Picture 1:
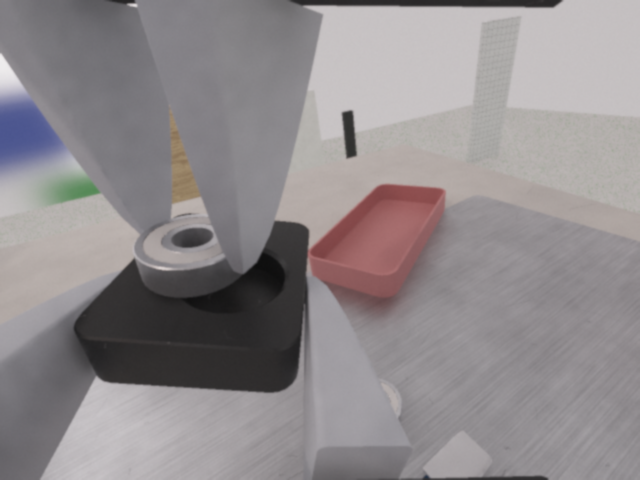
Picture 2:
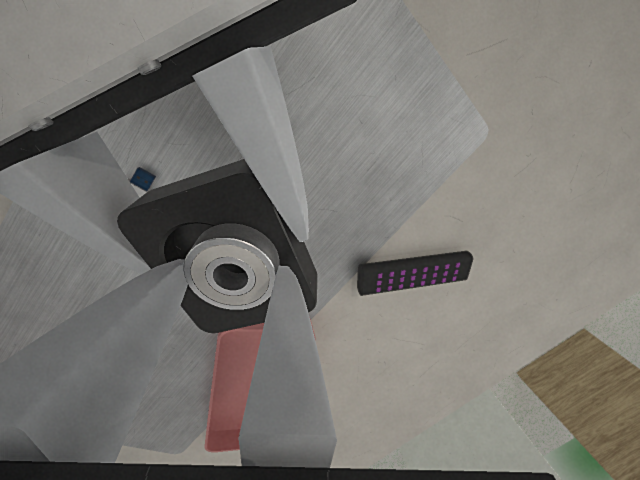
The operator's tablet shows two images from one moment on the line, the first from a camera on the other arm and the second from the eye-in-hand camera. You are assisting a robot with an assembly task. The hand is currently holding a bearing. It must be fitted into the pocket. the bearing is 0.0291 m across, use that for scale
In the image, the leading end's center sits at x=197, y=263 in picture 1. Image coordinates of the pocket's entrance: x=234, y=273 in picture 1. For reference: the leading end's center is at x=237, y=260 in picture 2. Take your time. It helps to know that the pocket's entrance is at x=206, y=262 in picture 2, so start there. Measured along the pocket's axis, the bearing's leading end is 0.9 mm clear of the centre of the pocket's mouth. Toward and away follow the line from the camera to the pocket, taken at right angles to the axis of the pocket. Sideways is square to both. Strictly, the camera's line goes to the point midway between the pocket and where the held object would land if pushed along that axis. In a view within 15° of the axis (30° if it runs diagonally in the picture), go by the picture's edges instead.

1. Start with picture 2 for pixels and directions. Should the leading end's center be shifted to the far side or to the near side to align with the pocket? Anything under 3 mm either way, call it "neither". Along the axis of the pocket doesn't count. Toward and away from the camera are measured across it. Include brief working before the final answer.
Picture 2: leading end at x=237, y=260, pocket at x=206, y=262
Picture 1: leading end at x=197, y=263, pocket at x=234, y=273
Let g be the gap along the axis, d the offset away from picture 2's camera, and s the offset to the right in picture 2
s ≈ 9.1 mm
In picture 2 it looks -4.9 mm out along the axis: 0.67 g + 0.74 d - 0.05 s = -4.9
In picture 1 it looks -10.1 mm across the axis (right is positive): 0.91 d - 0.42 s = -10.1
Solving: g = 1.0 mm, d = -6.9 mm
Answer: far side

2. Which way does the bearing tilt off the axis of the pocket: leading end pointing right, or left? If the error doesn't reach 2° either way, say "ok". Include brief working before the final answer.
Leading end at x=237, y=260
10 mm back along its center line: x=229, y=279
If it were straight, that would be at x=228, y=279
The difference has a component of 0.7 px right
At about 3.26 px/mm, that's 0.7 / 3.26 = 0.2 mm
Its rear end leans asin(0.2 / 10) = 1° that way, so its leading end points left
Answer: ok

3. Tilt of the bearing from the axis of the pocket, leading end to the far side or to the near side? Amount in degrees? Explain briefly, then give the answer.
Leading end at x=237, y=260
10 mm back along its center line: x=229, y=279
If it were straight, that would be at x=228, y=279
The difference has a component of 0.6 px to the near side
At about 2.39 px/mm, that's 0.6 / 2.39 = 0.3 mm
Its rear end leans asin(0.3 / 10) = 2° that way, so its leading end points to the far side
Answer: 2° to the far side

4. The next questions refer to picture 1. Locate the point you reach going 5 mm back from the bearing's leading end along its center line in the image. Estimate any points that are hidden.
x=195, y=249

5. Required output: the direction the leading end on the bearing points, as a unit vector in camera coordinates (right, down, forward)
[-0.06, 0.85, 0.53]

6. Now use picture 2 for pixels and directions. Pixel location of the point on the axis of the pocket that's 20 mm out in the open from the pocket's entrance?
x=182, y=303

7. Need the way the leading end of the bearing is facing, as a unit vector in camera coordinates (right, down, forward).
[-0.02, -0.53, 0.85]

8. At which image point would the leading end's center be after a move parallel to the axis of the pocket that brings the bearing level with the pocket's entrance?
x=237, y=258

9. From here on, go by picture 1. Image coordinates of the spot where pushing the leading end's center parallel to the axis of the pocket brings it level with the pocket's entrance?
x=198, y=265
